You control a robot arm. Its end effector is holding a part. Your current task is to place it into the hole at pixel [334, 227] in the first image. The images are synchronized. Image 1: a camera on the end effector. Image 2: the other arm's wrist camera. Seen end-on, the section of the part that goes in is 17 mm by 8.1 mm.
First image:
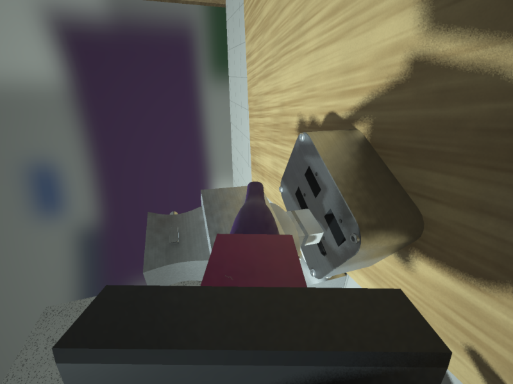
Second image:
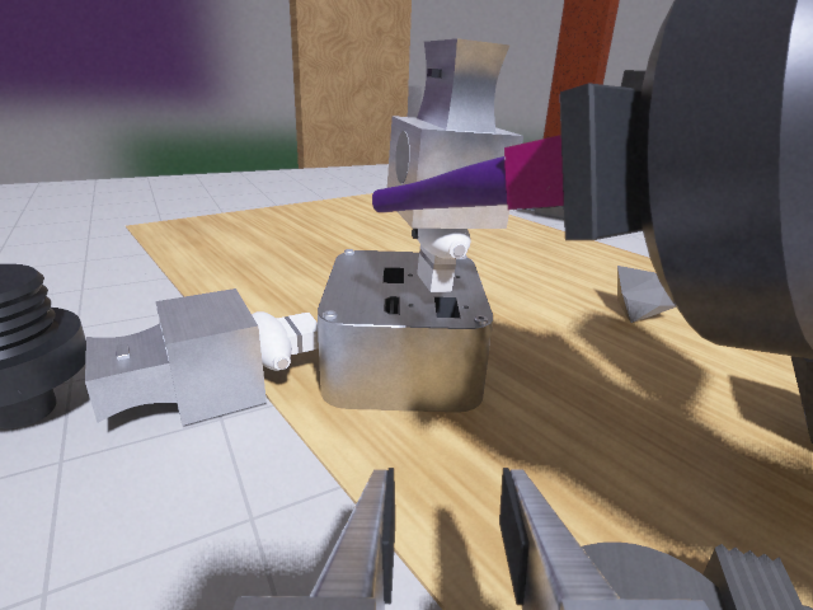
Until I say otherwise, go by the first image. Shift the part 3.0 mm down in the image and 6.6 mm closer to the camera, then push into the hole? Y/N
No. Tilt the part's rear end 3° farther from the camera, pivoting on its tip. Roll it 15° clockwise, as seen from its rear end. Then make that move, and push it straight in.
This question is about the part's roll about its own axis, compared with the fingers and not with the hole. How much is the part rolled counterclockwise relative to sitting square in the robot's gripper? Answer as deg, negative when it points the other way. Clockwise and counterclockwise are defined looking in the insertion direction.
-20
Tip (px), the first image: (314, 225)
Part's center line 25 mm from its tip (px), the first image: (269, 232)
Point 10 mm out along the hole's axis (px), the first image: (316, 230)
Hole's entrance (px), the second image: (446, 307)
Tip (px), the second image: (433, 283)
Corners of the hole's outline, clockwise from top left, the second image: (434, 296), (456, 297), (460, 318), (436, 317)
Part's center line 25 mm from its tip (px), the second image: (441, 218)
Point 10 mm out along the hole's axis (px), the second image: (448, 282)
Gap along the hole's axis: 7.2 mm
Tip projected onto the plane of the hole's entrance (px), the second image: (432, 300)
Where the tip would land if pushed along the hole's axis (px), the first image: (326, 223)
